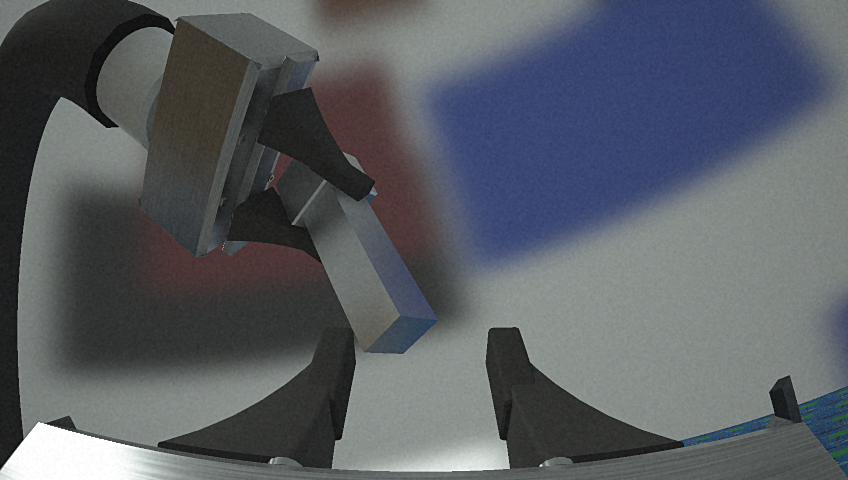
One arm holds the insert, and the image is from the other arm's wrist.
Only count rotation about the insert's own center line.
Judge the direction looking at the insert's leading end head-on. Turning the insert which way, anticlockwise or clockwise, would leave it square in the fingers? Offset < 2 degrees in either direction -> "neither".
anticlockwise
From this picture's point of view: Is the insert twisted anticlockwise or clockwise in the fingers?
clockwise
